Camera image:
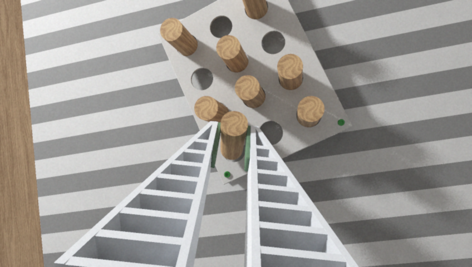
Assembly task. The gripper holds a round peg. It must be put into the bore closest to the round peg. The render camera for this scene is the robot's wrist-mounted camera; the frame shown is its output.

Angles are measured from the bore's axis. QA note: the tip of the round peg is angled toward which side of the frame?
Left

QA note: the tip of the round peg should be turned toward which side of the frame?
Right

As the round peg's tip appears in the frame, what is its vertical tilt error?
Tip tilted down
